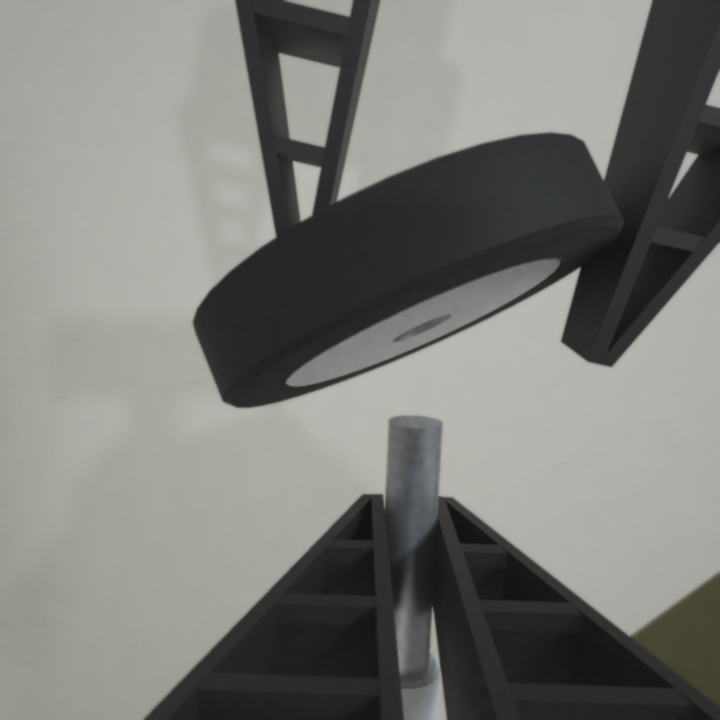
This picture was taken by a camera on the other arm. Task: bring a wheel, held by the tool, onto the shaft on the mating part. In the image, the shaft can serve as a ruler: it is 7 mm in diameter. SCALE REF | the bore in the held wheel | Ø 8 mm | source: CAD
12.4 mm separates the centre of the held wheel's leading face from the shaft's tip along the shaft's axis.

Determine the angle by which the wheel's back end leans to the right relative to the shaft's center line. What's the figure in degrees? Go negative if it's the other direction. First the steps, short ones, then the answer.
Leading end at (422, 328)
10 mm back along its center line: (389, 255)
If it were straight, that would be at (426, 245)
The difference has a component of 36.8 px to the left
At about 8.21 px/mm, that's 36.8 / 8.21 = 4.5 mm
Its back end leans asin(4.5 / 10) = 27° that way, so its leading end points to the right
Answer: -27
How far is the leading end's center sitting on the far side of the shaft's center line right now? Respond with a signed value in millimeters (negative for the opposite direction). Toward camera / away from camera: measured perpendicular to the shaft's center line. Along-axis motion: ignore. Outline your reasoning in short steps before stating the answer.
Leading end at (422, 328), shaft at (415, 421)
Gap along the axis ≈ 12.4 mm
Pushed straight on, it lands at (417, 427)
Its miss has a component of 5.7 px nearer to the camera
Scale that way ≈ 1.89 px/mm
Offset = 5.7 / 1.89 = 3.0 mm
Answer: -3.0
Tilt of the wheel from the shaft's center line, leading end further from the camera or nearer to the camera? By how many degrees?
13 degrees nearer
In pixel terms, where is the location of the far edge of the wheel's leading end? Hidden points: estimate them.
(435, 344)
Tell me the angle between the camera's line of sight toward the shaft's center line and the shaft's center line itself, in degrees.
76
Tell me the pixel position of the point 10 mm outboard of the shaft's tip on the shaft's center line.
(419, 345)
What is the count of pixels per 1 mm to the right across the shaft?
7.7
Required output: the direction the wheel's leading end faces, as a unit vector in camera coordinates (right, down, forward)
[0.39, 0.91, -0.12]
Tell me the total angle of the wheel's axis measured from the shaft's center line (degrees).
30
